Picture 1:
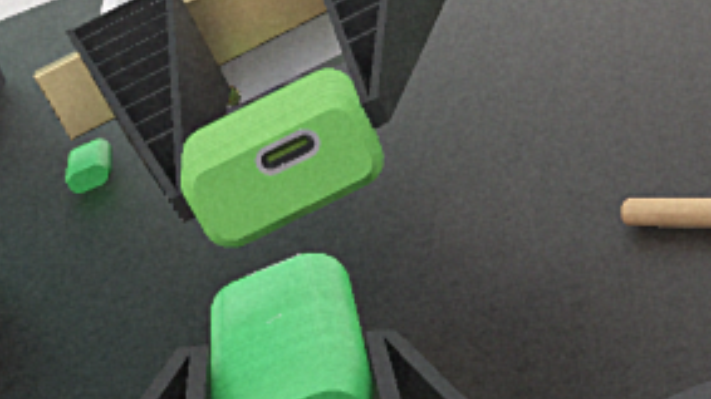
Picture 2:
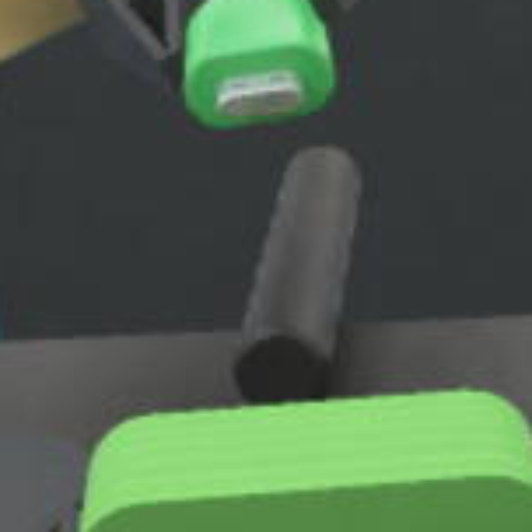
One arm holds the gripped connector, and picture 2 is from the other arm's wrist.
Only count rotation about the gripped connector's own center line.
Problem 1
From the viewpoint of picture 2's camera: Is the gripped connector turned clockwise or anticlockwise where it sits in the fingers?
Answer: clockwise

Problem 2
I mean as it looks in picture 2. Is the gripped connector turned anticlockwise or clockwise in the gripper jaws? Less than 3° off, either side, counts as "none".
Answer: clockwise

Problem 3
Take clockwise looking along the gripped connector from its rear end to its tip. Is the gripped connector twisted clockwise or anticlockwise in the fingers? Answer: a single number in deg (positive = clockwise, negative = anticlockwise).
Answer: -18

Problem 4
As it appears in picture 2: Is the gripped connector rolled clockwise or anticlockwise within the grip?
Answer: clockwise

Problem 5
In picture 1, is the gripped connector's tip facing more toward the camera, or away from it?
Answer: away
